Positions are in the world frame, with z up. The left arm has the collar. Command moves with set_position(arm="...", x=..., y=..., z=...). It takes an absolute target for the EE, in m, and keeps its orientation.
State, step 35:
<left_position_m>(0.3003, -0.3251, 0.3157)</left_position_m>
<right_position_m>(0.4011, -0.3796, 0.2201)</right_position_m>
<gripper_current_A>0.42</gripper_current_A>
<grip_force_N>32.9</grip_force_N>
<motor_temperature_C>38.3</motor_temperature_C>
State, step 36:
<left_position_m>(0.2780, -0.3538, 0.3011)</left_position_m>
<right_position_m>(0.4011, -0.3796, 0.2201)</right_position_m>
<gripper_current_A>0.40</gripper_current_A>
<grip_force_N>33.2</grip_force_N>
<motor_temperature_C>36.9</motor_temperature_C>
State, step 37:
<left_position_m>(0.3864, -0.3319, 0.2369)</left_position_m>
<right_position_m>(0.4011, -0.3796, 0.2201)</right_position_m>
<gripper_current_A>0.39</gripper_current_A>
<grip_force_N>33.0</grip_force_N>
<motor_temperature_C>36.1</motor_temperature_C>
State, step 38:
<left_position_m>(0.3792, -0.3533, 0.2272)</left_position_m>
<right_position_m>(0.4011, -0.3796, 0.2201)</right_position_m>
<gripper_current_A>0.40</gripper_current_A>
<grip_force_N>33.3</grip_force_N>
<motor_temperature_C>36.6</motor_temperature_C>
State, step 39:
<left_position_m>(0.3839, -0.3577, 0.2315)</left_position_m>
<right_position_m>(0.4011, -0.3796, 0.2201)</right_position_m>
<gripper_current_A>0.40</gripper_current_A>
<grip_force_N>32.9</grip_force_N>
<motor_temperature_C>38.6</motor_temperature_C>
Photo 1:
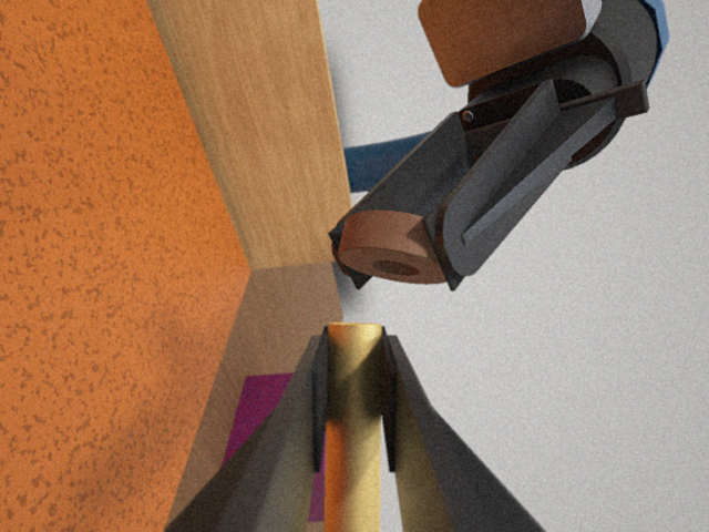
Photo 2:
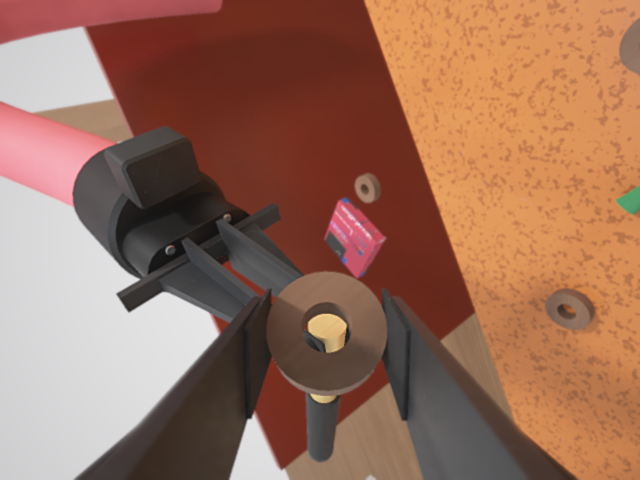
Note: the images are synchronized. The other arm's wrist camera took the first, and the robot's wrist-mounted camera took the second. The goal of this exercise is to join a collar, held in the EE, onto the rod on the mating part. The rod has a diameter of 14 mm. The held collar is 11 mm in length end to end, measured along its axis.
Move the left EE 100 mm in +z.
set_position(arm="left", x=0.3839, y=-0.3577, z=0.3315)

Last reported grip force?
32.9 N
